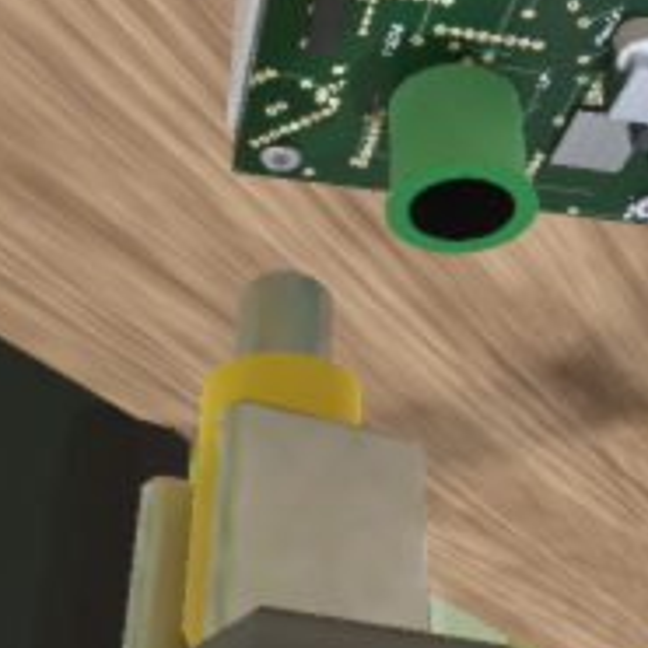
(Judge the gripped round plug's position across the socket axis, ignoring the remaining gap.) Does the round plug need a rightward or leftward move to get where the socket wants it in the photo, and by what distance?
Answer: Rightward, 20.7 mm
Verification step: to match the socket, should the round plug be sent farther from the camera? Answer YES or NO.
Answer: NO
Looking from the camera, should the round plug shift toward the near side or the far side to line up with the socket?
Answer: Near side
